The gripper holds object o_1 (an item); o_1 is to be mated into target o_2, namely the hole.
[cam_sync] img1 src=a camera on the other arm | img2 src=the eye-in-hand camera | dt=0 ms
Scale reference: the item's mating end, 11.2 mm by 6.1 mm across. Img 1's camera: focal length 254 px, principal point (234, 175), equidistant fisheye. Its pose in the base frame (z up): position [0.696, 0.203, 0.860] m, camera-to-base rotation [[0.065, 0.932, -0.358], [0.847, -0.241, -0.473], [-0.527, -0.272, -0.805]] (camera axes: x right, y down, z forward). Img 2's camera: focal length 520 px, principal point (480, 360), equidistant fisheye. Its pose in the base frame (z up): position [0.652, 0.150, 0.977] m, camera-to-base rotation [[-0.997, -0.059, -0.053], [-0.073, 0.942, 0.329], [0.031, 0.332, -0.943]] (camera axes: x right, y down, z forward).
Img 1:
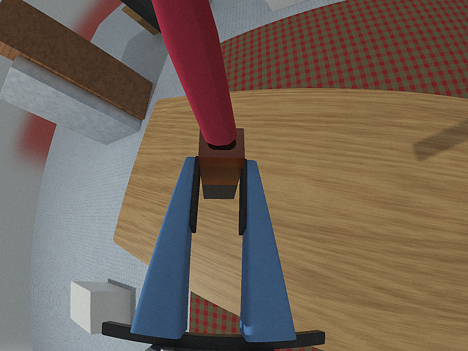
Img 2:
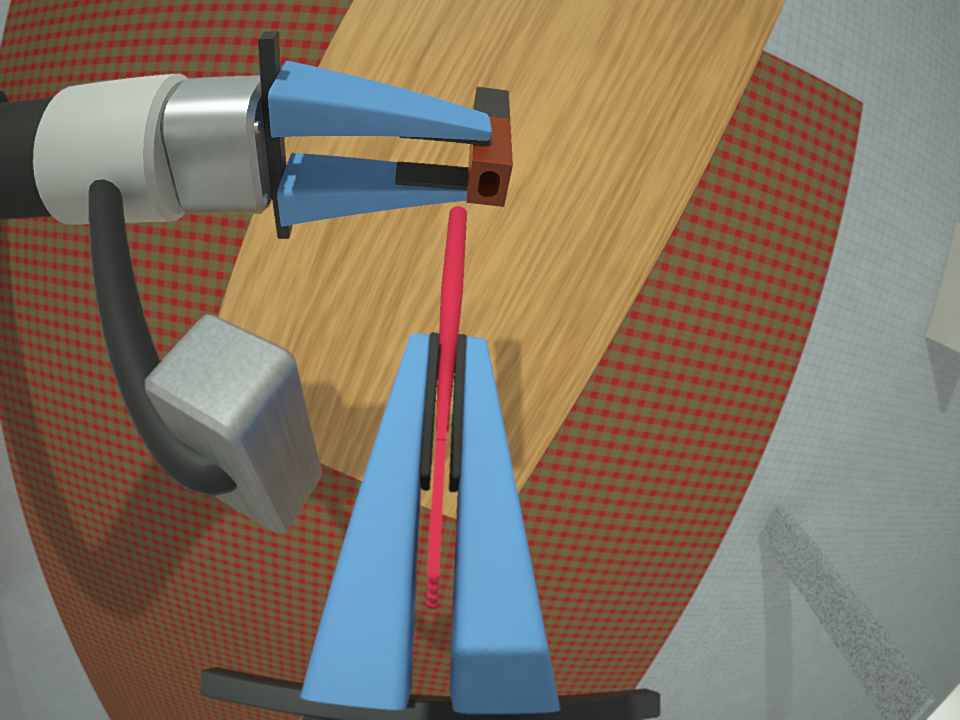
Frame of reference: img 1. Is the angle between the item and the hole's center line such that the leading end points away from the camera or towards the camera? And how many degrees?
Away, 1 degree

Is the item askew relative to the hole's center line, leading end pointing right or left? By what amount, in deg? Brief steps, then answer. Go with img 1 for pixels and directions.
Leading end at (222, 140)
50 mm back along its center line: (186, 20)
If it were straight, that would be at (231, 16)
The difference has a component of 45.3 px left
At about 5.21 px/mm, that's 45.3 / 5.21 = 8.7 mm
Its tail end leans asin(8.7 / 50) = 10° that way, so its leading end points right
Final answer: Right, 10 degrees

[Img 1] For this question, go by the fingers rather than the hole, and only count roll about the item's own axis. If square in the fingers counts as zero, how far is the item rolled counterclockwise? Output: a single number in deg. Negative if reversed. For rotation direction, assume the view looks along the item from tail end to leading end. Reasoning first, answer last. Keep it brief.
Across its leading end, its midline runs from (212, 141) to (231, 139)
Square in the fingers, that would run from (212, 141) to (231, 139)
So it's rolled about 0°
Final answer: 0

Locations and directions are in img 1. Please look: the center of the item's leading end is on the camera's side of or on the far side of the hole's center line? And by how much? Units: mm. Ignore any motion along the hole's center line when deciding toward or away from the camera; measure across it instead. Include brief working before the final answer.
Img 1: leading end at (222, 140), hole at (221, 142)
Img 2: leading end at (458, 214), hole at (488, 184)
Let g be the gap along the axis, d the offset away from img 1's camera, and s the offset to the right in img 1
s ≈ 0.1 mm
In img 1 it looks 0.5 mm out along the axis: 0.48 g + 0.88 d = 0.5
In img 2 it looks -10.6 mm across the axis (right is positive): 0.98 d - 0.18 s = -10.6
Solving: g = 20.8 mm, d = -10.8 mm
Final answer: Camera's side, 10.8 mm

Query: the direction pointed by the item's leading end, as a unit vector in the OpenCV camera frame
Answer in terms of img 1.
[0.10, 0.35, 0.93]

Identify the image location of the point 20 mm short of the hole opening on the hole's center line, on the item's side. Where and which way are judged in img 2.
(488, 217)

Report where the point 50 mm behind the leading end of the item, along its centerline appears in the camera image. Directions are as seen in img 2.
(450, 305)

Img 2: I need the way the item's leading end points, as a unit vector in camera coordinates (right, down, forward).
[0.01, -0.71, 0.70]

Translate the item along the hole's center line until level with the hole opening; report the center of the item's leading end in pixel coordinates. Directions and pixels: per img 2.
(460, 180)

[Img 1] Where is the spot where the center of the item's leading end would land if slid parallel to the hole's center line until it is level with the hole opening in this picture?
(220, 164)

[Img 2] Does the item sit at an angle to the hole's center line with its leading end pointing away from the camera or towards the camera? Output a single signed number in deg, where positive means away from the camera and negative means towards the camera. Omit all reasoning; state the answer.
10

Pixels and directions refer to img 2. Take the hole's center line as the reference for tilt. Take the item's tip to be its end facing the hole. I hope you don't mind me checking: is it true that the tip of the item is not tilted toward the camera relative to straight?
Yes
